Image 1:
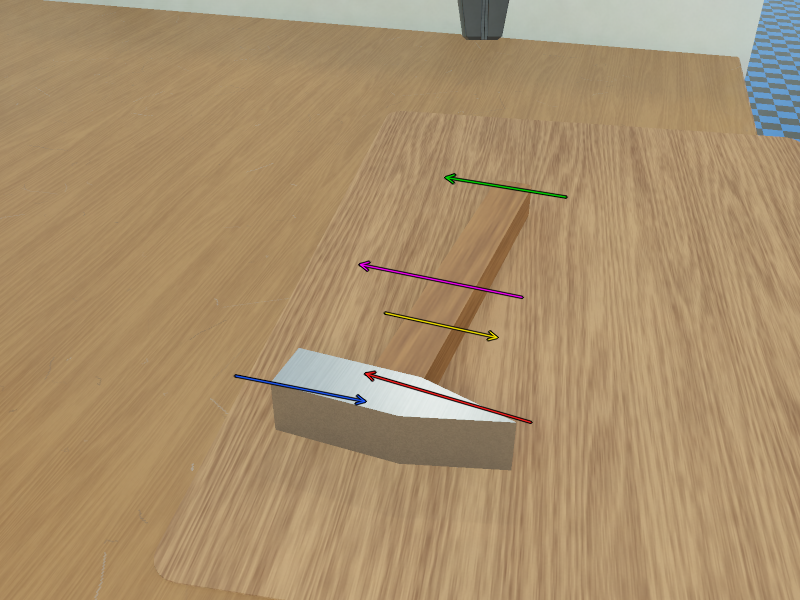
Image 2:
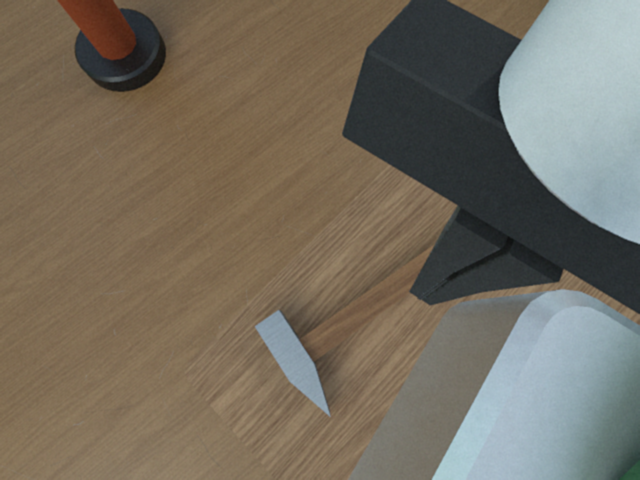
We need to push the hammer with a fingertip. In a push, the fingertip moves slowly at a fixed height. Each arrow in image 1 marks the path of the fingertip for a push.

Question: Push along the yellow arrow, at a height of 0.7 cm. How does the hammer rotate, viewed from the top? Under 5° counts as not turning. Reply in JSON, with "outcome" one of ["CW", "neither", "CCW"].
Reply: {"outcome": "CW"}
